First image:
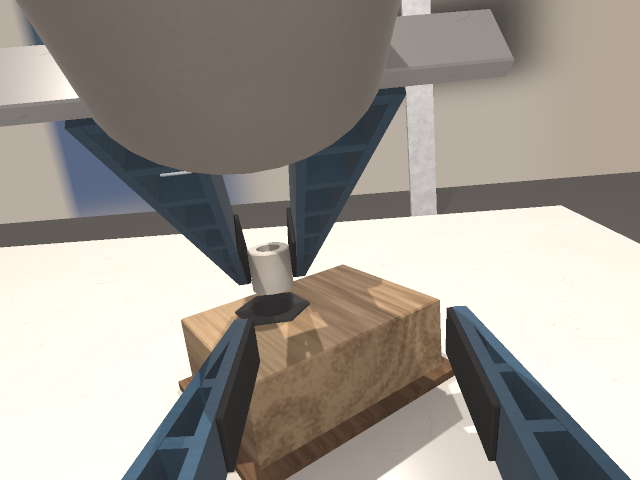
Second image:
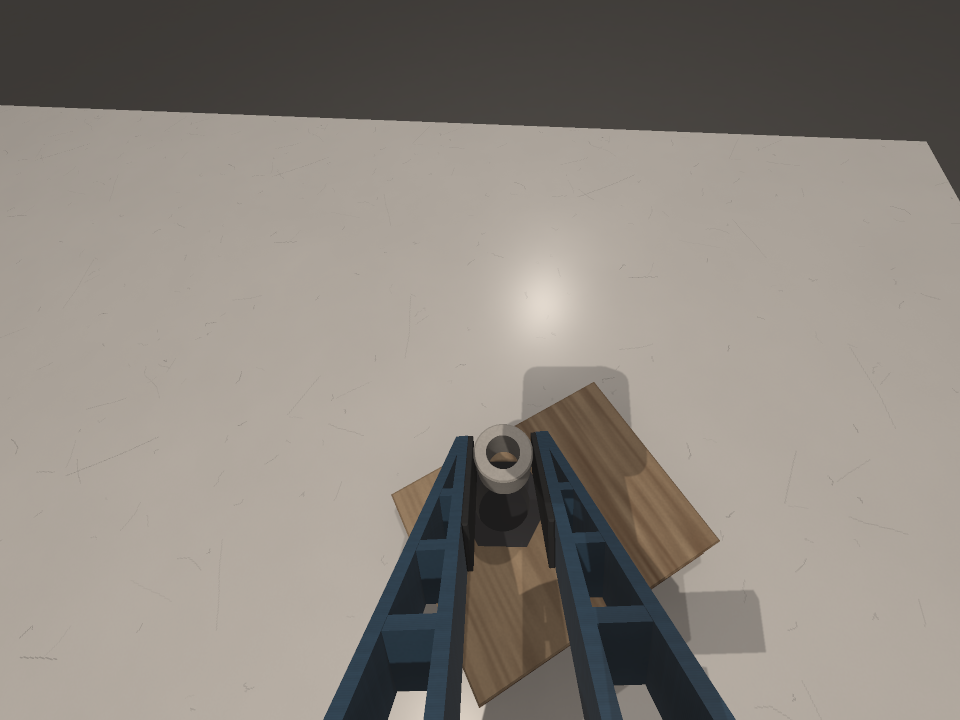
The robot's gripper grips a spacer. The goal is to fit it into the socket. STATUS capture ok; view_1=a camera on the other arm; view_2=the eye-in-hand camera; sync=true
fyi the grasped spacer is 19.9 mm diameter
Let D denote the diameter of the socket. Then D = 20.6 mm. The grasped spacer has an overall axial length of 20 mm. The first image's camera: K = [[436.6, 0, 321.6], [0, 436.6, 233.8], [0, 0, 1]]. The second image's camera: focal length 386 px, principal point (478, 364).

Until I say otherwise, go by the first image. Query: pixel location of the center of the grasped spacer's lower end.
(273, 286)

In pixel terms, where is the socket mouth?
(272, 306)

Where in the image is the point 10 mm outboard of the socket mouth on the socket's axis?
(269, 286)

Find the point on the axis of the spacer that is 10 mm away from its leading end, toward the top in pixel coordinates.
(270, 267)

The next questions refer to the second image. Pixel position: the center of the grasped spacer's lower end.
(503, 466)

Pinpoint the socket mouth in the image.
(502, 501)

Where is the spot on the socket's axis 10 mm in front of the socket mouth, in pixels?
(501, 496)

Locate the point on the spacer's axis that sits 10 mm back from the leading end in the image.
(503, 459)

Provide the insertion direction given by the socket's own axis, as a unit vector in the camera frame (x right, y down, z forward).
[0.08, 0.48, 0.87]

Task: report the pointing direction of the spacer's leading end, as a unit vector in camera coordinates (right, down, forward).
[0.08, 0.48, 0.87]

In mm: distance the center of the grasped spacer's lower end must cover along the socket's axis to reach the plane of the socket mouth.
5 mm

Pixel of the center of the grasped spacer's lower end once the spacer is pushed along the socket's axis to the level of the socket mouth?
(504, 470)

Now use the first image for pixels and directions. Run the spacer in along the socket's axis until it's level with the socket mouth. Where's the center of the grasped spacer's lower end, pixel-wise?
(274, 296)

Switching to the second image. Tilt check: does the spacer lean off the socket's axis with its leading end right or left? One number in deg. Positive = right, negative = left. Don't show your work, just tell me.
0.0

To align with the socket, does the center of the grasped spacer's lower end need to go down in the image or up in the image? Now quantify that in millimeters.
12 mm down
